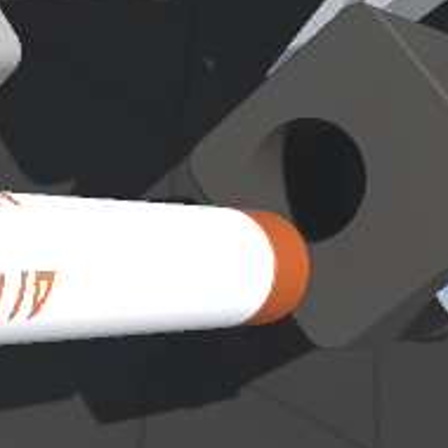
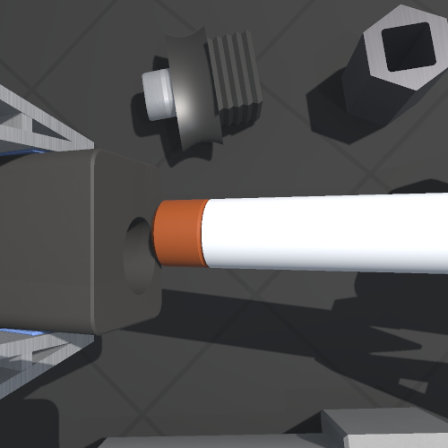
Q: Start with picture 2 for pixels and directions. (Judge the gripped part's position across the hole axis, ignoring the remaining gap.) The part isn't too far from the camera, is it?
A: Yes, it is.

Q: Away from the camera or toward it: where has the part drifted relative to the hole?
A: Away from it

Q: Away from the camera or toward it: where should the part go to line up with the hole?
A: Toward it

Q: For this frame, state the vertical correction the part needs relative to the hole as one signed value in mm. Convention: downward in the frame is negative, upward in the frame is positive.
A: -4.7 mm
